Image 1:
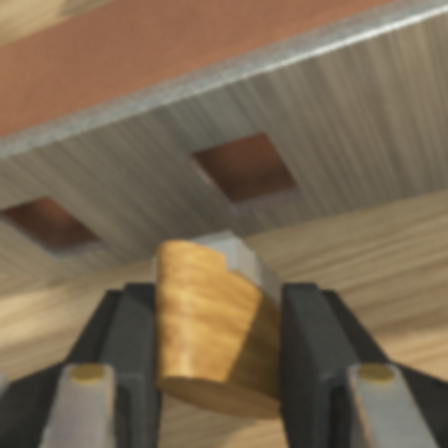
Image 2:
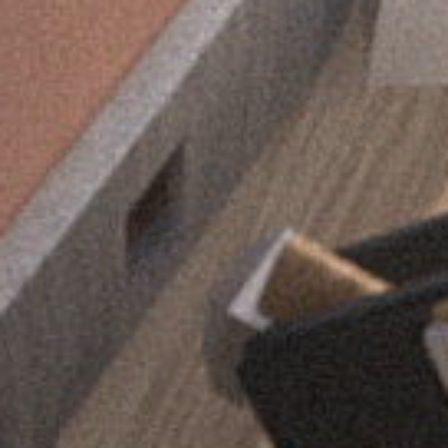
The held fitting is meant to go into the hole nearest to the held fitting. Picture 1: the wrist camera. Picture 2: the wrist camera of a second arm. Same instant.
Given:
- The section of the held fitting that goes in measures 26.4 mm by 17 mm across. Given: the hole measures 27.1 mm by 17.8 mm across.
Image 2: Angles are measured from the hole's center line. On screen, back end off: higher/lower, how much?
Lower, 3°
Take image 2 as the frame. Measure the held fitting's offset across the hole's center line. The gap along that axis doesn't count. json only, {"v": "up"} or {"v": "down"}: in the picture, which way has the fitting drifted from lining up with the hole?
{"v": "down"}
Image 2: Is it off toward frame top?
No
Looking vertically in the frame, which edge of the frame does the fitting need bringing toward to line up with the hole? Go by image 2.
The top edge
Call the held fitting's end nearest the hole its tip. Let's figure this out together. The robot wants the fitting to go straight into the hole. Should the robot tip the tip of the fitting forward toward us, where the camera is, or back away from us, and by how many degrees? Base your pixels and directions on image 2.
Back away from us, 3 degrees.
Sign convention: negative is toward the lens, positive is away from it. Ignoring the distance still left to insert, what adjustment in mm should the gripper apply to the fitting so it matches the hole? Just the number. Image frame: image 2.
3.6
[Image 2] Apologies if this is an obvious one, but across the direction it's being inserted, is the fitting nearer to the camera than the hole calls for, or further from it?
nearer
